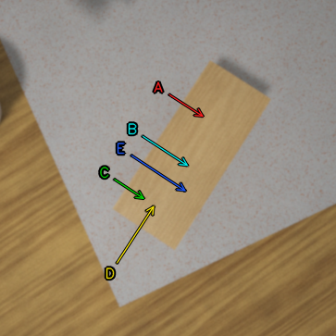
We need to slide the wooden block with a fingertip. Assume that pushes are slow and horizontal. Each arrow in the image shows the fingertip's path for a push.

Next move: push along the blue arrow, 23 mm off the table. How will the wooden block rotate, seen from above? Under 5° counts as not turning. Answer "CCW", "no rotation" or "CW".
CCW
